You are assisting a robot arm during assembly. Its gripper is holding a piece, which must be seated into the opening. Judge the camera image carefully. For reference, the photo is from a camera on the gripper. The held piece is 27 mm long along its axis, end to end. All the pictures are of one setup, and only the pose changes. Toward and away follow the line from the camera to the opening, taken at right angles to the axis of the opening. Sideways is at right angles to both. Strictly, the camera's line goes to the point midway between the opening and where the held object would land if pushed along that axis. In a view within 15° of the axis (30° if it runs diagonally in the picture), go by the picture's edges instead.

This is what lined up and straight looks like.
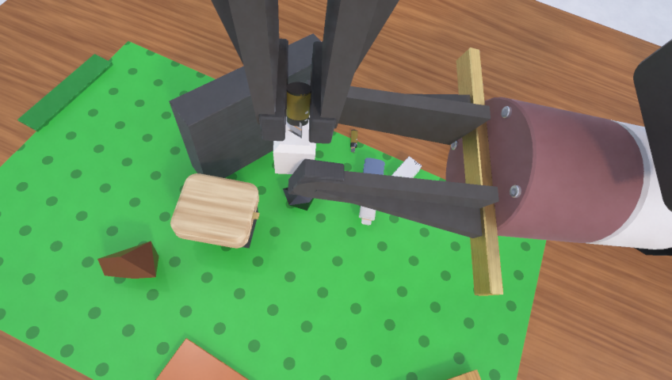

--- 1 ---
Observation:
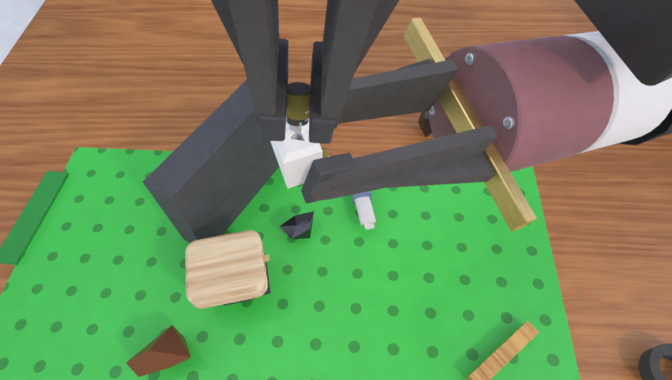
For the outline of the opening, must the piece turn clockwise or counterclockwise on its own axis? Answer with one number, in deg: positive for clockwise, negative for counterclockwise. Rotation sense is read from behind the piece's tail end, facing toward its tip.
-19

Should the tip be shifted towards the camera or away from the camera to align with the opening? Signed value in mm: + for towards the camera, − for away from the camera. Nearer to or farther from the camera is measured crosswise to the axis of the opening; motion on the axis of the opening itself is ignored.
0.1
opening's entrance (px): (297, 135)
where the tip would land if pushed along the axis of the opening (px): (297, 135)

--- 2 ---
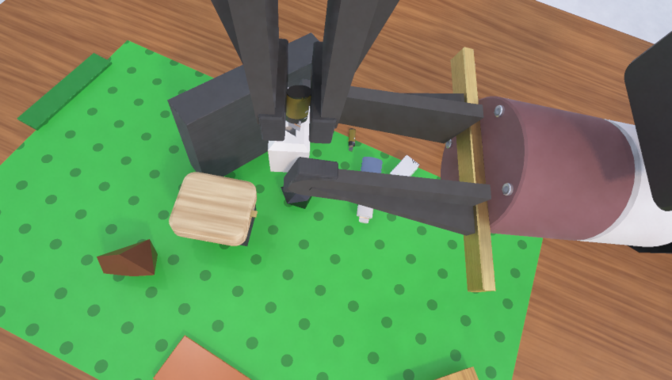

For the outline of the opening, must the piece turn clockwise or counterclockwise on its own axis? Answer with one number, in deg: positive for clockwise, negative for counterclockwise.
5

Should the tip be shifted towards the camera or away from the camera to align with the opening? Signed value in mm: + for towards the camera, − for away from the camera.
0.0
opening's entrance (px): (291, 129)
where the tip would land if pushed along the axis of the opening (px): (295, 129)

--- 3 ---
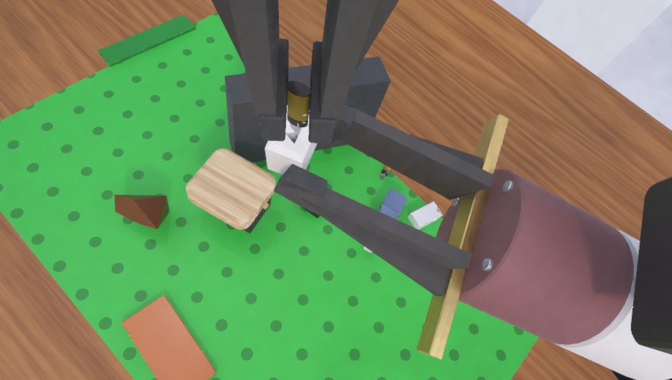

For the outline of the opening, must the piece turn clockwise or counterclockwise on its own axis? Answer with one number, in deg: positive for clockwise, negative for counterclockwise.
-1

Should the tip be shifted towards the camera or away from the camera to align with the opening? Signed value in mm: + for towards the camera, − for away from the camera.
-1.0
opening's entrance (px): (293, 135)
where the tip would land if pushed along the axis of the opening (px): (296, 138)

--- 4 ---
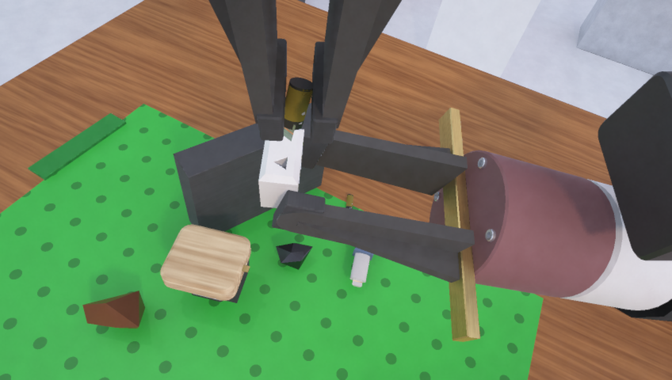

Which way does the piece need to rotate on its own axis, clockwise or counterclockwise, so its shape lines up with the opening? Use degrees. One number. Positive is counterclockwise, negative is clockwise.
2

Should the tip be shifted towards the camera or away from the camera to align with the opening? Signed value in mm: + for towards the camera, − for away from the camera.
1.2
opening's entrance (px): (282, 162)
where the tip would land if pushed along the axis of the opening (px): (287, 160)

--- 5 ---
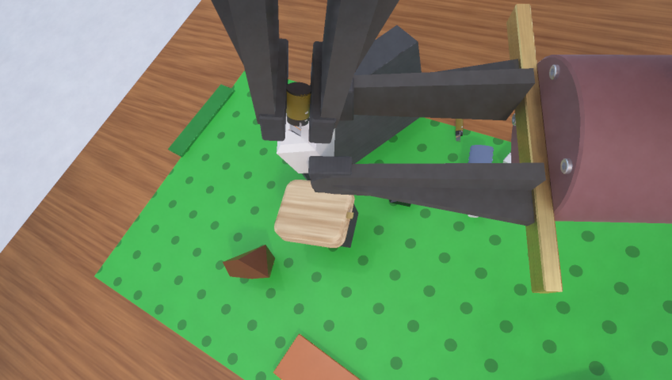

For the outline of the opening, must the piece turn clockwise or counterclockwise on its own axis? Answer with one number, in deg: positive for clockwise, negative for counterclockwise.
-1

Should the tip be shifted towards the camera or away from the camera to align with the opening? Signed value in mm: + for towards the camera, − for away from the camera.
-1.2
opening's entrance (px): (296, 129)
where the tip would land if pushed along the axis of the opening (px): (298, 131)

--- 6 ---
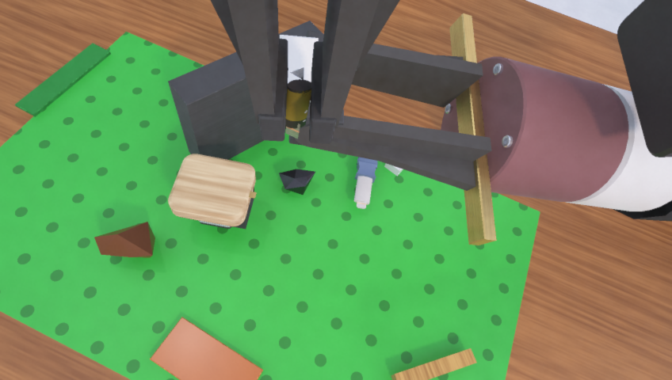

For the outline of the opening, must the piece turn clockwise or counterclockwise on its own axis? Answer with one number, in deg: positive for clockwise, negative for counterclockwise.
7

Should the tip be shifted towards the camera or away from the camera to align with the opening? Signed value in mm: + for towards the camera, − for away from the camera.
-23.6
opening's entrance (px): (299, 73)
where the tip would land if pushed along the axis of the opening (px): (293, 133)

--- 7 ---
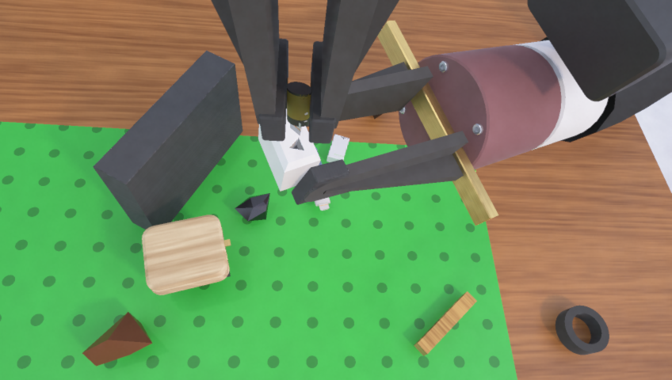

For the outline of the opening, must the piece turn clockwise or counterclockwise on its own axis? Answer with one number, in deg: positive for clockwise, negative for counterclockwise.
-34

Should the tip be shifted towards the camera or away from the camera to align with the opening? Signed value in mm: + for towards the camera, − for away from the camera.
0.5
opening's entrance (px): (297, 145)
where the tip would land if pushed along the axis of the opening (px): (294, 143)
